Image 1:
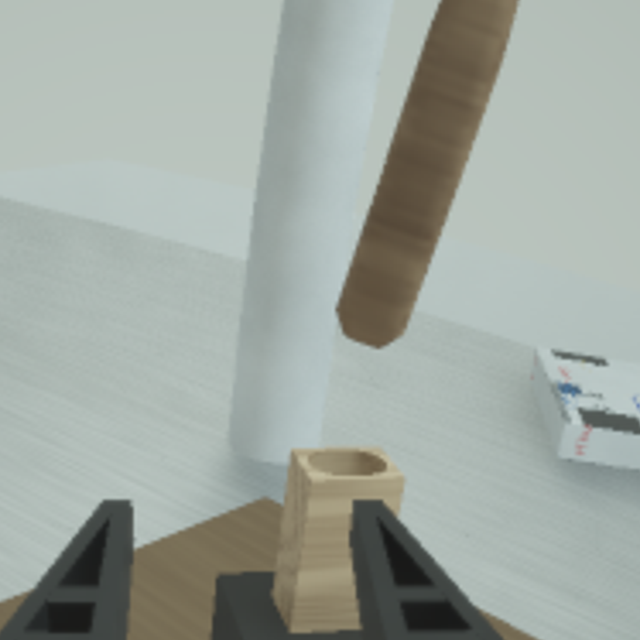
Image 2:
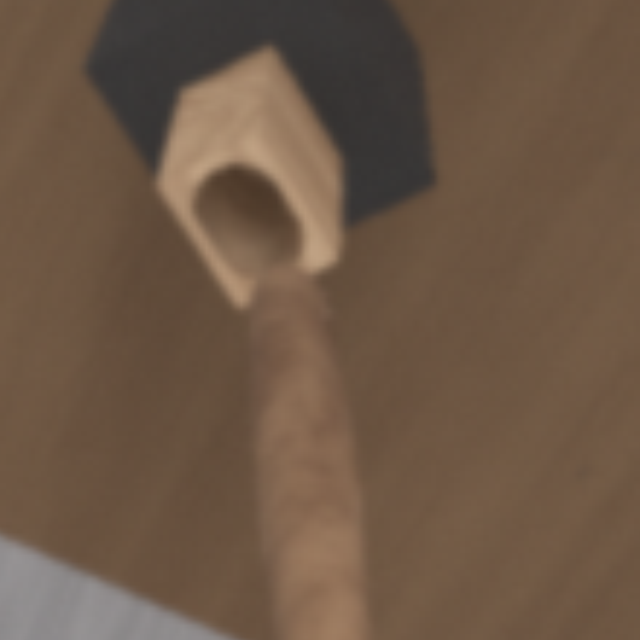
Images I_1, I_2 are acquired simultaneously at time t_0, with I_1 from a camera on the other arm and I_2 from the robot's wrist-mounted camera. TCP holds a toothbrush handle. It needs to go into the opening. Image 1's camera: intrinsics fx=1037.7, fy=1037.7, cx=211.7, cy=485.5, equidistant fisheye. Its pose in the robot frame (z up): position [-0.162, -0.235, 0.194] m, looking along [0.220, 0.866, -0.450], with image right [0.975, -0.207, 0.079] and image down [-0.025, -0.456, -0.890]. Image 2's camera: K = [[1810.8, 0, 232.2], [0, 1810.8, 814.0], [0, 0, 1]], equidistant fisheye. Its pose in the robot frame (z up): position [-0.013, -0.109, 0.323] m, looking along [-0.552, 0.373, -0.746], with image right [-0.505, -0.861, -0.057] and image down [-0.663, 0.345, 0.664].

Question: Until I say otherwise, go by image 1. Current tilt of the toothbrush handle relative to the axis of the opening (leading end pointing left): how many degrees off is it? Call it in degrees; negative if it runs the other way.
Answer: 11
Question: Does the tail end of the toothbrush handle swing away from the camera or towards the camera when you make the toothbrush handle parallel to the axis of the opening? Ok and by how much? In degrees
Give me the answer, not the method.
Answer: Away, 5°
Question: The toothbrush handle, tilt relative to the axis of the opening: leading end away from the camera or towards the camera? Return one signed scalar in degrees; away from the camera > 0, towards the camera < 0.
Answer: 5
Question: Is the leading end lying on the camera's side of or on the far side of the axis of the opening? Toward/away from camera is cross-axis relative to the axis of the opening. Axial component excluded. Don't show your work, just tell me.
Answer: Camera's side
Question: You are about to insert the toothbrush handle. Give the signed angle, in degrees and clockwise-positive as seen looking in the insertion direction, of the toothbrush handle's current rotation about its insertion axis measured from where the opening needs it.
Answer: +27°
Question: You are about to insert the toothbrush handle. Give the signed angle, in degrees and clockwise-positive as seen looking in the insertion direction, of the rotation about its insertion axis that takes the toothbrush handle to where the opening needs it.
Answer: -27°
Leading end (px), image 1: (363, 339)
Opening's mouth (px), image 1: (347, 462)
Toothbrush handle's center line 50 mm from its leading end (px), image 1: (449, 94)
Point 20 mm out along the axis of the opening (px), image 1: (360, 373)
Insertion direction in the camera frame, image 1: [-0.08, 0.89, 0.45]
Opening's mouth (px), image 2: (249, 222)
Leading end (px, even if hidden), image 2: (288, 316)
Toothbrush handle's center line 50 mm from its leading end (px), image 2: (303, 455)
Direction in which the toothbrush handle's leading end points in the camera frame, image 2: [0.00, -0.50, 0.86]
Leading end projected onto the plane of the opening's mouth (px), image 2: (294, 220)
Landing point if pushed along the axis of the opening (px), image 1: (343, 474)
